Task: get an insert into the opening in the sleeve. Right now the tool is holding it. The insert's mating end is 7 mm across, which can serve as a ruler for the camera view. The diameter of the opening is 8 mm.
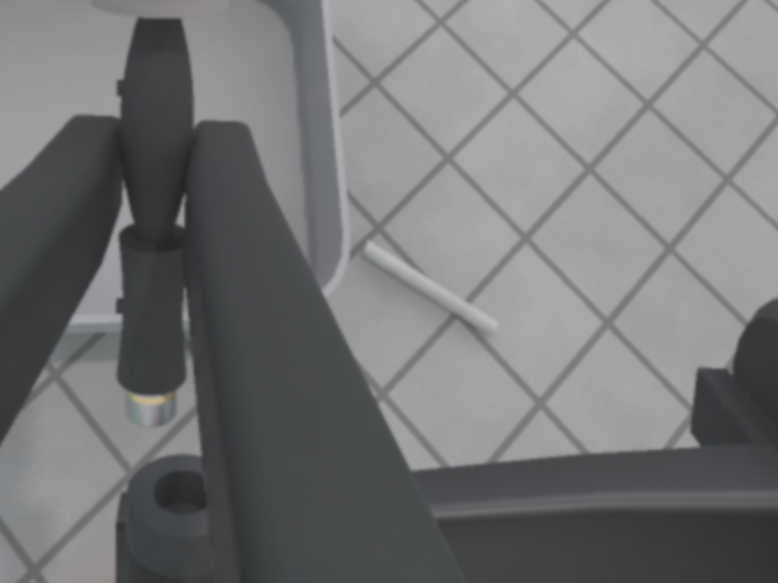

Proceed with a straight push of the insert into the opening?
Not yet. Move the insert 4.5 mm right. Then push it straight in.
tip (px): (150, 410)
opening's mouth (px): (183, 490)
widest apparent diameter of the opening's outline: 61 px
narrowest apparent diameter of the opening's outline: 44 px
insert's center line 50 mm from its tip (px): (158, 33)
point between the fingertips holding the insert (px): (158, 166)
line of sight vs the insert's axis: 55°
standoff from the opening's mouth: 11.2 mm
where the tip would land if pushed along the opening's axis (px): (149, 488)
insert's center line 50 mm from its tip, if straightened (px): (159, 33)
